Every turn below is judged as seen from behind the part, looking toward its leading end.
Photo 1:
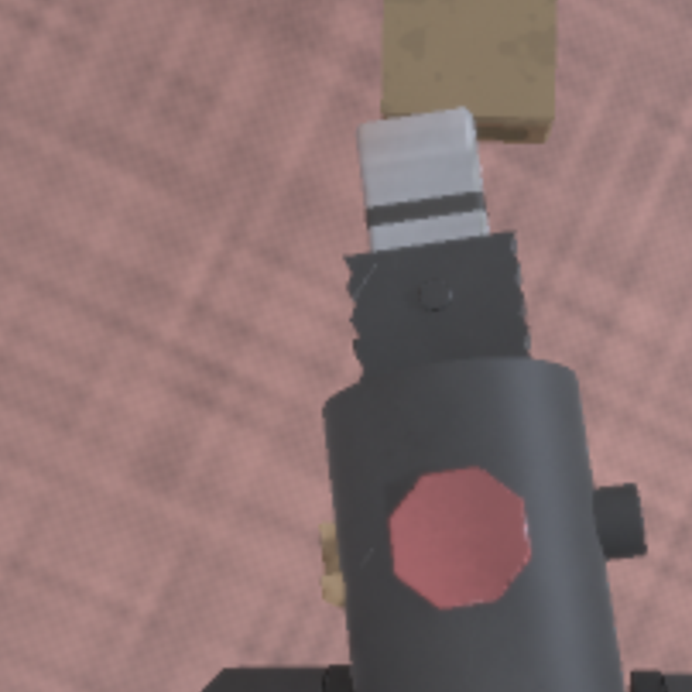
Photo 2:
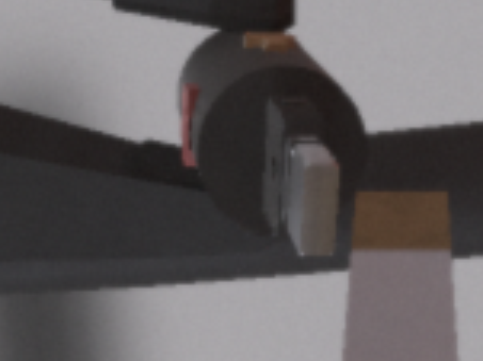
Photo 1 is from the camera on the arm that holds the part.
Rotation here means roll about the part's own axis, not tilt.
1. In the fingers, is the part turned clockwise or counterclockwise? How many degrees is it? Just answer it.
counterclockwise, 4.3 deg
